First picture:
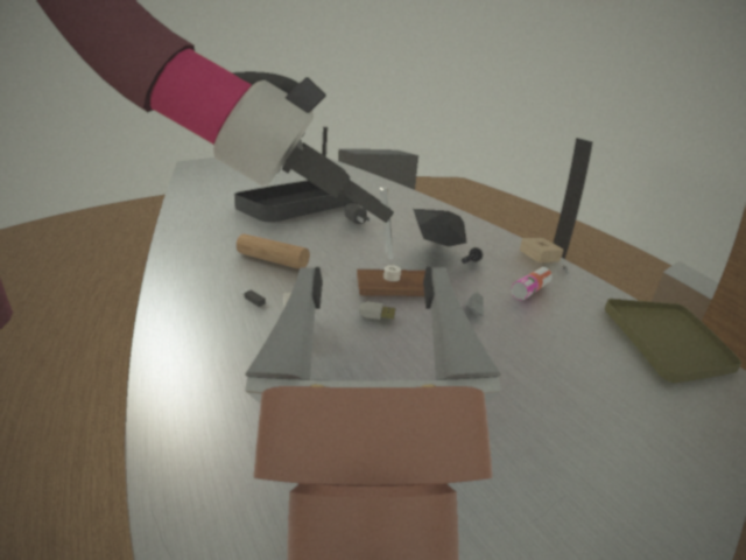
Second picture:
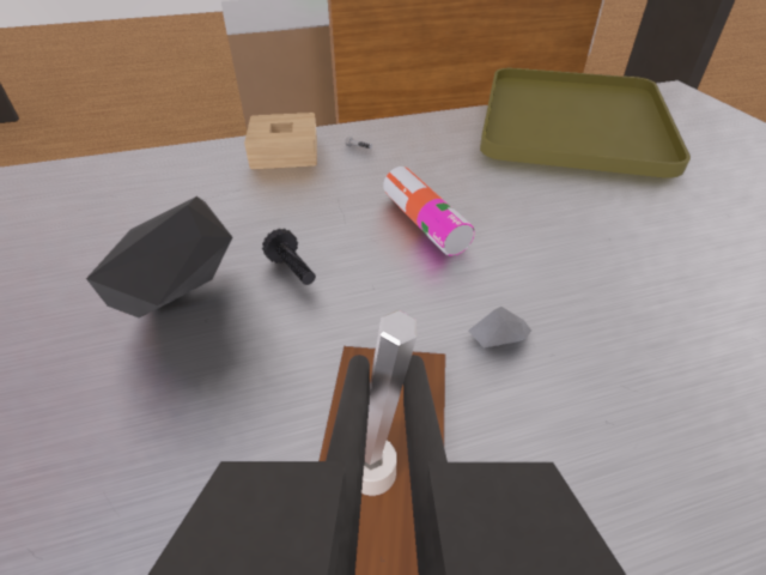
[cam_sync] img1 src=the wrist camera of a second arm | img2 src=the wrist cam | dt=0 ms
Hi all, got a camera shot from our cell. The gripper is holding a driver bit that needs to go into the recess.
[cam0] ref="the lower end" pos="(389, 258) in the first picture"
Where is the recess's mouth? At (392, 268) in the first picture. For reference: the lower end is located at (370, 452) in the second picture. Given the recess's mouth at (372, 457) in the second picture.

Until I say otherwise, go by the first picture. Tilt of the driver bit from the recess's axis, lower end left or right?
right
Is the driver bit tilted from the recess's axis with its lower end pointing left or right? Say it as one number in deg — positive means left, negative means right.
-9
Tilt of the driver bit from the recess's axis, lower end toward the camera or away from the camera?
away
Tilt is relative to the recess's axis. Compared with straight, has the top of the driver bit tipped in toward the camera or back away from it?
It has tipped 9 degrees in toward the camera.
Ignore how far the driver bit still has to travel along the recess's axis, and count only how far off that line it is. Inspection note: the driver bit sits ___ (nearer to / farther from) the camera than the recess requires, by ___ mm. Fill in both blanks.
Nearer to, 1.1 mm
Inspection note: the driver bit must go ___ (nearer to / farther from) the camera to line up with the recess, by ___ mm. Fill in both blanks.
Farther from, 1.1 mm
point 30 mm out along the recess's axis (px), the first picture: (395, 241)
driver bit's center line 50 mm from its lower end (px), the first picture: (386, 212)
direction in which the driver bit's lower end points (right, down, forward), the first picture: [0.09, 0.81, 0.58]
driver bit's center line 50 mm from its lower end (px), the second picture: (386, 382)
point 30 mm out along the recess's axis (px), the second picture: (369, 405)
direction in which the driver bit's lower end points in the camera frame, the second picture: [-0.09, 0.59, 0.80]
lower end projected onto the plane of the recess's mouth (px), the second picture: (371, 470)
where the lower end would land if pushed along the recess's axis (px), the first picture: (388, 268)
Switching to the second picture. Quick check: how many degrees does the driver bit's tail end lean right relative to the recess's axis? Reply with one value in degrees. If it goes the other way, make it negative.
+5
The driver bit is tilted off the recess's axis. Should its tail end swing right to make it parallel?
no
